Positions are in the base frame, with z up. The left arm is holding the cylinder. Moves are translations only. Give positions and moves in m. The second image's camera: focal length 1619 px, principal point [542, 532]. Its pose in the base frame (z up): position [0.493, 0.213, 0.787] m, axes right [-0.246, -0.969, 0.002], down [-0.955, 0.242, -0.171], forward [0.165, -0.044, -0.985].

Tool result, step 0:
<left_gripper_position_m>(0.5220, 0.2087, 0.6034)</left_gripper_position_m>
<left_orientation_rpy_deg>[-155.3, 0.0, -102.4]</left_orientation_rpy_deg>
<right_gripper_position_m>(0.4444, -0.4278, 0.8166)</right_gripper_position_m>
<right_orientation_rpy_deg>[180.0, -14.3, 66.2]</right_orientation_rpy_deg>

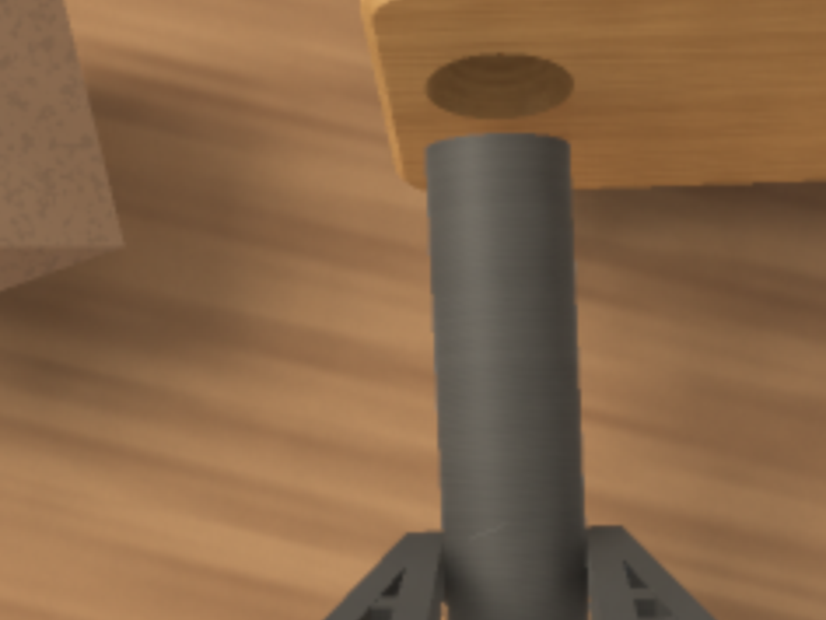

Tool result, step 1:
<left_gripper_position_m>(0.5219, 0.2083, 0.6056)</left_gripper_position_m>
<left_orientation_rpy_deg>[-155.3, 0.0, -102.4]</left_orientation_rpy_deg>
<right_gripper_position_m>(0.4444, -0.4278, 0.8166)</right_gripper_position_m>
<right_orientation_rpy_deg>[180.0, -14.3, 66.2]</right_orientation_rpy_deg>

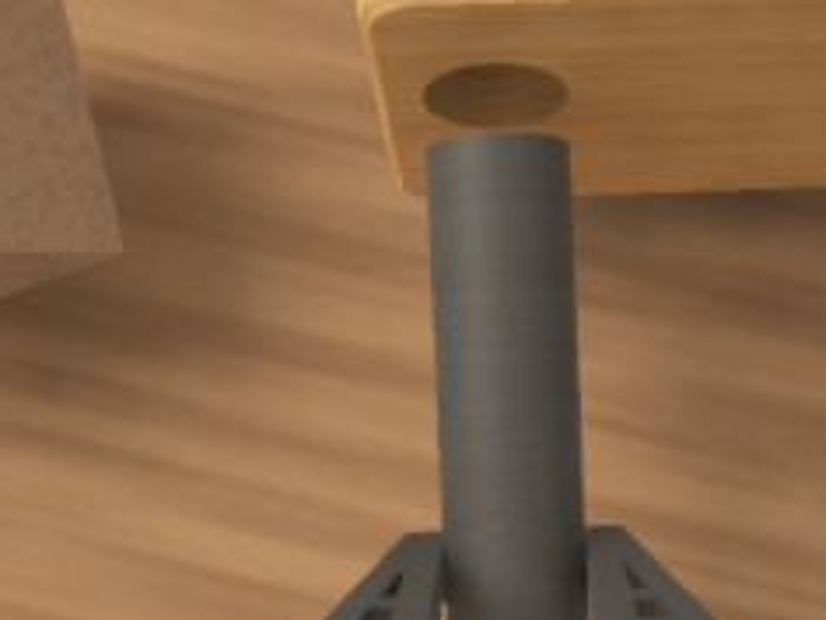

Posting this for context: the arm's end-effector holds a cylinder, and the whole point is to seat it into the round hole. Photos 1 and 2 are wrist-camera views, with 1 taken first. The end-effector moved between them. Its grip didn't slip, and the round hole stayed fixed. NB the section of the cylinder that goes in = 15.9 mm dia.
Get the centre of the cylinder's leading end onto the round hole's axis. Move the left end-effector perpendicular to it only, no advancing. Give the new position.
(0.5219, 0.2083, 0.6046)
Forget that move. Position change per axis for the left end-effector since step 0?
(-0.0001, -0.0004, 0.0022)
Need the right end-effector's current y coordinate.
-0.4278 m
